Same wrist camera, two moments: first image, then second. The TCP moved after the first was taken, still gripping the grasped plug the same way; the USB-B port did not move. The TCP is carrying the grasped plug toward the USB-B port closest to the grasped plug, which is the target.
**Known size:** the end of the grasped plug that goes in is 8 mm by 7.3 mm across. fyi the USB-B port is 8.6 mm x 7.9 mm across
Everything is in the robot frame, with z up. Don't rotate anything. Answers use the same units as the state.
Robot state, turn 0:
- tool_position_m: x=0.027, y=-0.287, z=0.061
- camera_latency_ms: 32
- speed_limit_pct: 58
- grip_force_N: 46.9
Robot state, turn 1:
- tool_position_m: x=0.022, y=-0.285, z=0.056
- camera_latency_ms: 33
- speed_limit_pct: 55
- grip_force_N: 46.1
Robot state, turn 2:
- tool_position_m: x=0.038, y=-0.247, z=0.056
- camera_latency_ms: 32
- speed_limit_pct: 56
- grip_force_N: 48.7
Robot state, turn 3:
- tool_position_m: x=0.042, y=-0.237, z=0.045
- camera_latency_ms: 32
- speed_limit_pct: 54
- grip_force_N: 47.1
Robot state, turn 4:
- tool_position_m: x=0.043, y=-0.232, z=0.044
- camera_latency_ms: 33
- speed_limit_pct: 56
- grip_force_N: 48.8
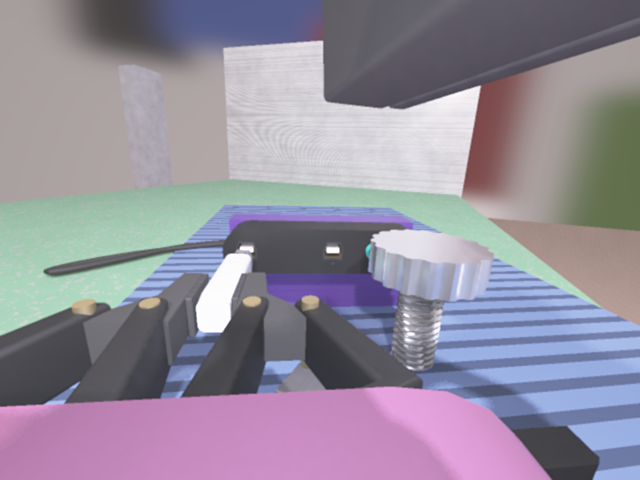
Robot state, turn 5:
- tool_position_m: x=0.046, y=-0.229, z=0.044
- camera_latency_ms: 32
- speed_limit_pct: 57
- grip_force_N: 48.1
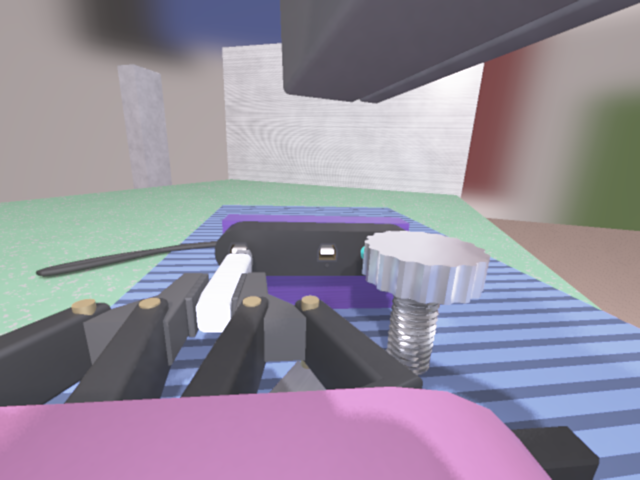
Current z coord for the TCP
0.044 m
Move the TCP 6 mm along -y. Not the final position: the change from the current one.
x=0.000, y=-0.006, z=0.000
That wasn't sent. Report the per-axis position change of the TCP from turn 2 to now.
x=0.008, y=0.018, z=-0.012
